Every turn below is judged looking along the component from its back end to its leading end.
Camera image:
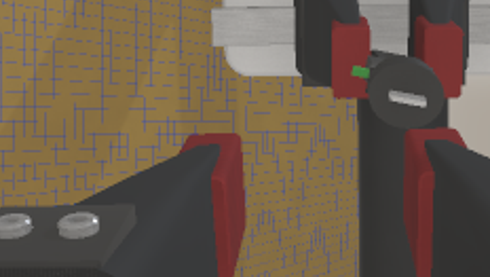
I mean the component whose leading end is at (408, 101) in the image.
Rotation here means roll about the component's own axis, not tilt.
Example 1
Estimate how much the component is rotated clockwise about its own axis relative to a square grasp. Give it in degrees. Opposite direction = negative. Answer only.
-11.3
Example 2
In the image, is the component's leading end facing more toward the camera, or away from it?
toward
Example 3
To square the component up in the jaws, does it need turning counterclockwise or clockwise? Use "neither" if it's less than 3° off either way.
clockwise
